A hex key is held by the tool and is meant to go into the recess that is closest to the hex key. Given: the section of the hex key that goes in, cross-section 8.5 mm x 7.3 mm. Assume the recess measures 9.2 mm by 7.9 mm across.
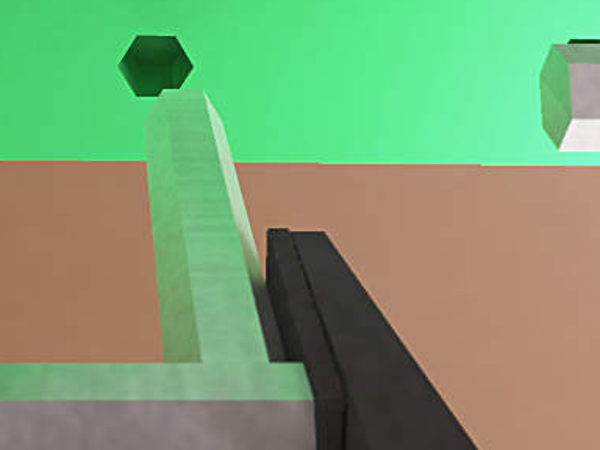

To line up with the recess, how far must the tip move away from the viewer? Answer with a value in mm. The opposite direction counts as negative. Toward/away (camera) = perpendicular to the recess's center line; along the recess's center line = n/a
0.2
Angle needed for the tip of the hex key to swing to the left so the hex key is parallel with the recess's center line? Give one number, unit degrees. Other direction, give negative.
-2
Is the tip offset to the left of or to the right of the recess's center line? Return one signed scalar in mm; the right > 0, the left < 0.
2.7
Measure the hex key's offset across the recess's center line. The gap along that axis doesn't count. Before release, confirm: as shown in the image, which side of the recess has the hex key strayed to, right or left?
Right
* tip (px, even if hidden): (182, 120)
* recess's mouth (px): (155, 66)
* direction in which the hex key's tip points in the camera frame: [0.00, -0.21, 0.98]
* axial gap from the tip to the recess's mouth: 16.1 mm
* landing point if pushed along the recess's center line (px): (177, 63)
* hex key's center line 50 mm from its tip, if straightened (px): (206, 420)
